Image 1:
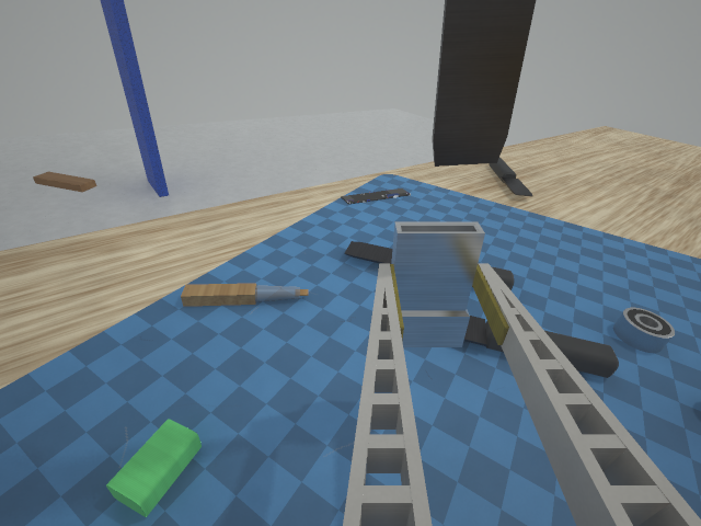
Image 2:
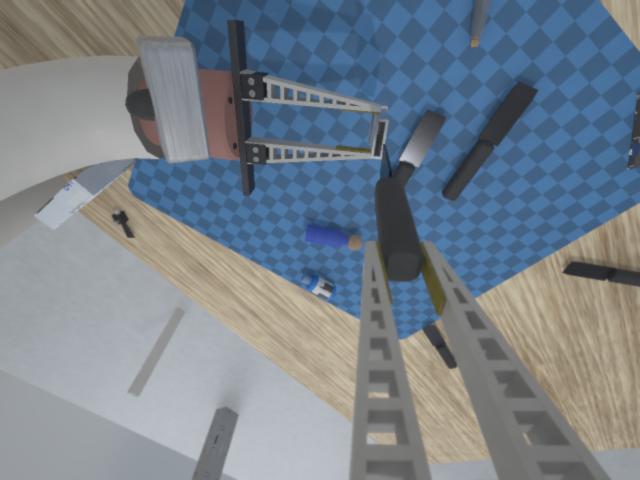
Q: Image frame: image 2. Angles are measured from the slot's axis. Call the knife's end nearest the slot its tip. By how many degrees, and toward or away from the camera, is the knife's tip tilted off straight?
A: 2 degrees, away from the camera.
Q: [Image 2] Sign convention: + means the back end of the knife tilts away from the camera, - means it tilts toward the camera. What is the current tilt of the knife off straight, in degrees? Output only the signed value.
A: -2
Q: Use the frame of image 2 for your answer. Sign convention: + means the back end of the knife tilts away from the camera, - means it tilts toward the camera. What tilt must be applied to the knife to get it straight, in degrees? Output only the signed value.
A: +2
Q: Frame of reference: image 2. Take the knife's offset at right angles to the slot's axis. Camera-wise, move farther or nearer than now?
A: Nearer
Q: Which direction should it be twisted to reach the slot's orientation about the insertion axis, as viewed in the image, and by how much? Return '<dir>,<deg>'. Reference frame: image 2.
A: clockwise,3
